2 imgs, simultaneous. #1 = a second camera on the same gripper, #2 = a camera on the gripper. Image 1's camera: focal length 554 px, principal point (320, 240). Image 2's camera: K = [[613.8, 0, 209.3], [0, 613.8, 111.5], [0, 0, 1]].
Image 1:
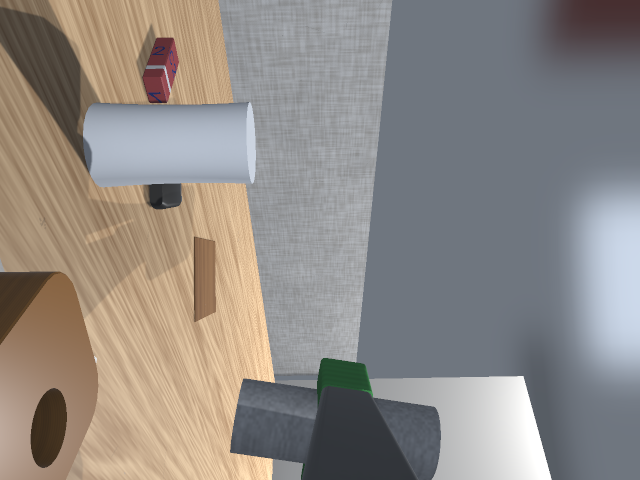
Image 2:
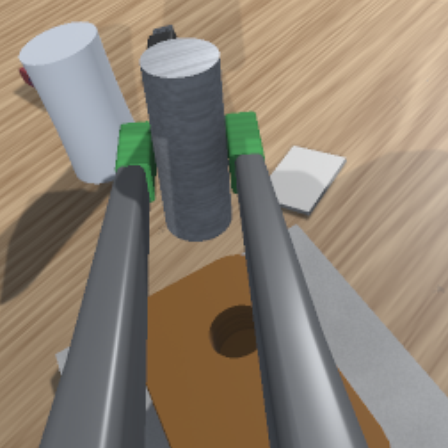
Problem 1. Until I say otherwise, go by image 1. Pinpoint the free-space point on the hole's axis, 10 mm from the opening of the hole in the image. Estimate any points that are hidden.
(100, 426)

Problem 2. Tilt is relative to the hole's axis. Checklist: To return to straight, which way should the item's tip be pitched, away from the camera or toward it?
The tip should be pitched 5° away from the camera.

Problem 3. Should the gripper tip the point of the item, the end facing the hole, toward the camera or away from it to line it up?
Away from it

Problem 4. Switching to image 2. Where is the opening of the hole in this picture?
(237, 330)

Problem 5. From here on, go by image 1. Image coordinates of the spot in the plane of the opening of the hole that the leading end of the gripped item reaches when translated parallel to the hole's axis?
(58, 417)

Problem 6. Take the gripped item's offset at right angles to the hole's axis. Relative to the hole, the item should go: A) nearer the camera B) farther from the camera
A

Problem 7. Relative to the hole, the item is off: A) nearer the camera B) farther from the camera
B

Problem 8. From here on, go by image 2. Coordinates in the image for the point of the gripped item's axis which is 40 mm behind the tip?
(179, 59)

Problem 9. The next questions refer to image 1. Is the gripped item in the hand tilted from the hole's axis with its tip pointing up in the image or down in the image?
Up

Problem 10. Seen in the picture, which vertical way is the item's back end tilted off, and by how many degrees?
Down, 9°

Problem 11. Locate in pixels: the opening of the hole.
(49, 427)

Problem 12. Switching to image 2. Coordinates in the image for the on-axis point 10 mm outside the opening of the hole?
(228, 305)

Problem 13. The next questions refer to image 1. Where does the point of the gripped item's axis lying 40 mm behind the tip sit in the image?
(428, 442)

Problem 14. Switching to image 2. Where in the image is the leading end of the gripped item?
(198, 217)

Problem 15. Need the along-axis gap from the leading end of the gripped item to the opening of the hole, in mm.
36.5 mm

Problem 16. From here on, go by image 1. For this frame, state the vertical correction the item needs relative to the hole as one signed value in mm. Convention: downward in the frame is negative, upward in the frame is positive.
-1.7 mm

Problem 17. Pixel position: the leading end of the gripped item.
(237, 414)

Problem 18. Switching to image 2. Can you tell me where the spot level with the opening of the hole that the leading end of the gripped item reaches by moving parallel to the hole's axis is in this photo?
(236, 317)

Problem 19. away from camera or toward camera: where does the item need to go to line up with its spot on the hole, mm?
toward camera, 3.8 mm
